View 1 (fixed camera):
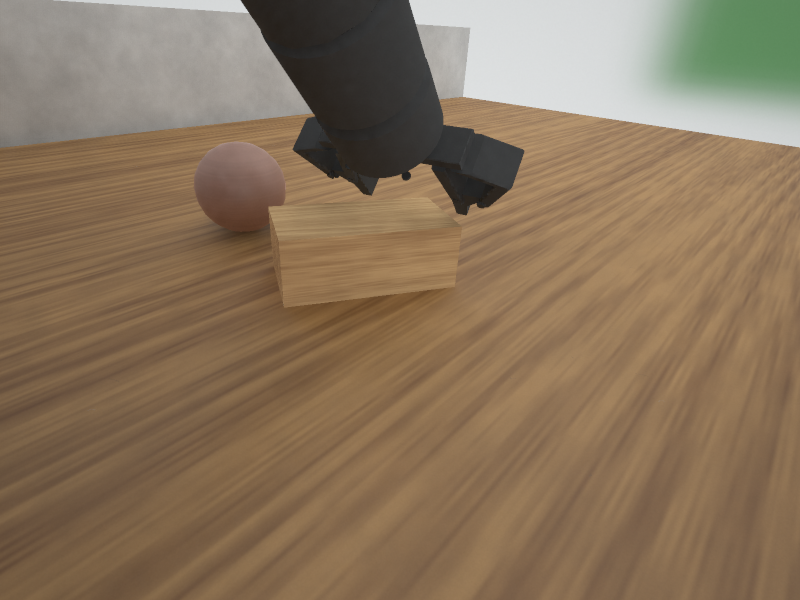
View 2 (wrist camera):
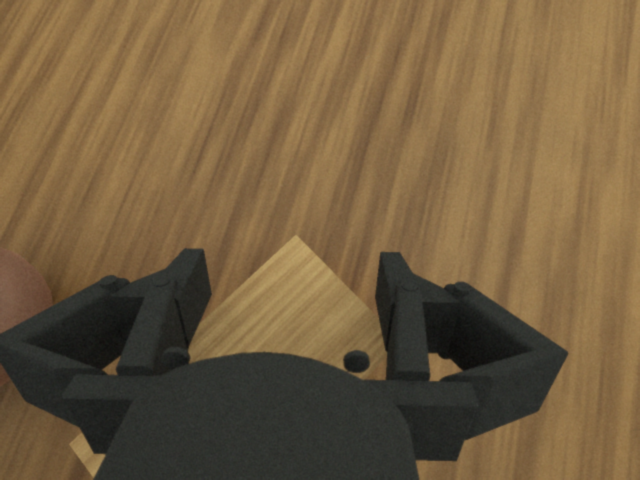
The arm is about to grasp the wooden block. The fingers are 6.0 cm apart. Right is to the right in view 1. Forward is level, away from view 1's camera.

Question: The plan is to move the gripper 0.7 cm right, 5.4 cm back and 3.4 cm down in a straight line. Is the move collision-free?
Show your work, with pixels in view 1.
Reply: Path of the gripper's tip: (417, 190) to (428, 276)
Height above the table: 4.9 cm to 1.5 cm
After 0.6 cm, a finger hits the wooden block at (371, 201).
Answer: No
